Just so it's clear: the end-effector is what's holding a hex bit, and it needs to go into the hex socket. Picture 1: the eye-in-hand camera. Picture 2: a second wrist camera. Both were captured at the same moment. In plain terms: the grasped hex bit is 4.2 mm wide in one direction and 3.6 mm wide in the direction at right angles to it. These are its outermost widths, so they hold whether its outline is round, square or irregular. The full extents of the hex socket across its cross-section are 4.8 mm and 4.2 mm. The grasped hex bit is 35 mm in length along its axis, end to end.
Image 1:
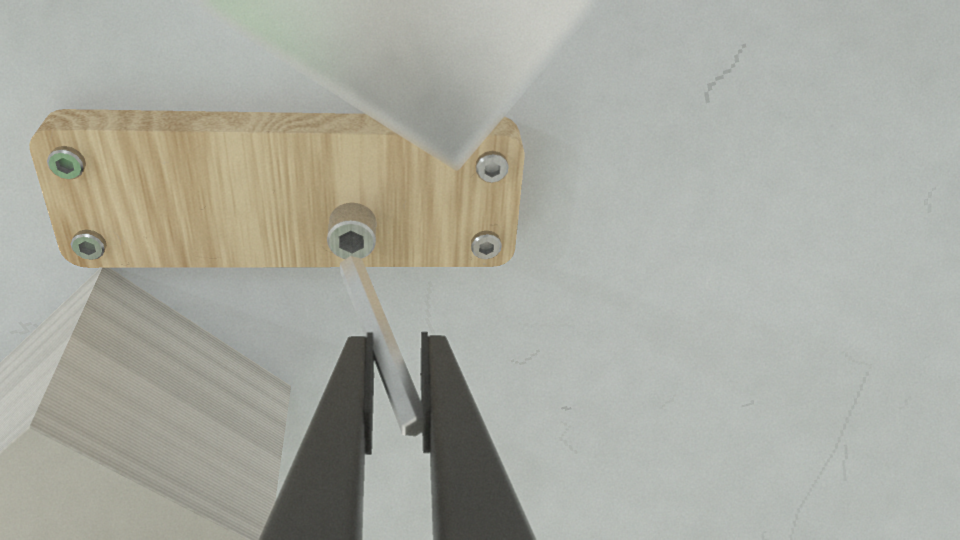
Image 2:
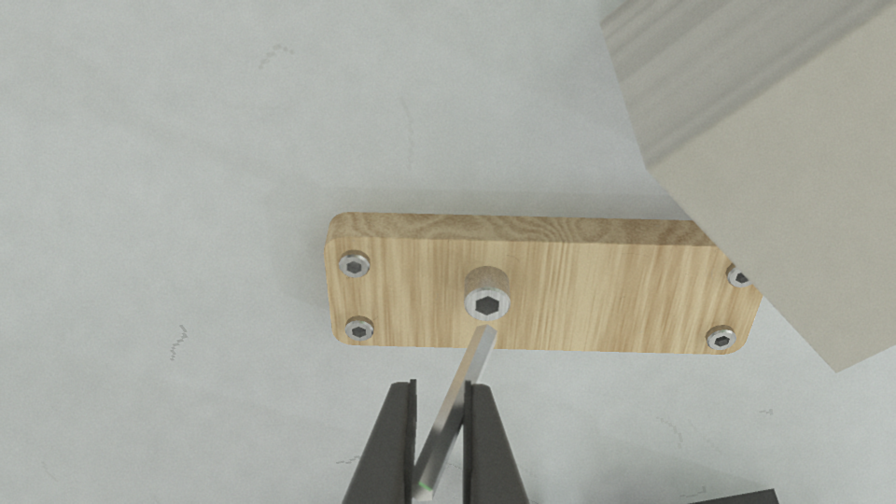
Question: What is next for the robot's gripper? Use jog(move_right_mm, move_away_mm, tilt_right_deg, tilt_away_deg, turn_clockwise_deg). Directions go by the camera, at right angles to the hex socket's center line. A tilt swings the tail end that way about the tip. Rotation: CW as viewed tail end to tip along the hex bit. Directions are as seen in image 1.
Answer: jog(-0.2, 0.1, -17, -3, 0)

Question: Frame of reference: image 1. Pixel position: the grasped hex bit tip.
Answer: [350, 264]

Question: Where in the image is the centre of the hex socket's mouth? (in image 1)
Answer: [351, 242]

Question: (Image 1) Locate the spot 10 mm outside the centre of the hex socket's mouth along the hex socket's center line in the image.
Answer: [348, 278]

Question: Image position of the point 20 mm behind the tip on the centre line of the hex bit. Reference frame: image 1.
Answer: [385, 351]

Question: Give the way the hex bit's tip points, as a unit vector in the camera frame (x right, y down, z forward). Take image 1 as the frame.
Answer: [-0.36, -0.64, 0.68]

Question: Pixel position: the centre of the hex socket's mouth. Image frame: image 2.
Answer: [487, 305]

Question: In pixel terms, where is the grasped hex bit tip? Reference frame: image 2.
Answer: [487, 332]

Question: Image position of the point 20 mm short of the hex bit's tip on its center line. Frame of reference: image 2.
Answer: [451, 415]

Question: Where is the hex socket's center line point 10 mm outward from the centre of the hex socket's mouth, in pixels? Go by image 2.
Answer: [488, 347]

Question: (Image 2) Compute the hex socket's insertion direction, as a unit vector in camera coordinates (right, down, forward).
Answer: [0.02, -0.63, 0.77]

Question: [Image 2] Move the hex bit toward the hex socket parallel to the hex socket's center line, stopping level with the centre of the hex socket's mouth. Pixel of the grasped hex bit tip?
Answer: [486, 306]

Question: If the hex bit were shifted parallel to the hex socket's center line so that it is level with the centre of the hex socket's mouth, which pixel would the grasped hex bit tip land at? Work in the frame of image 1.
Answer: [352, 241]

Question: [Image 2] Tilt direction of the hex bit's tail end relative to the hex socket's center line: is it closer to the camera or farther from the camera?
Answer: closer
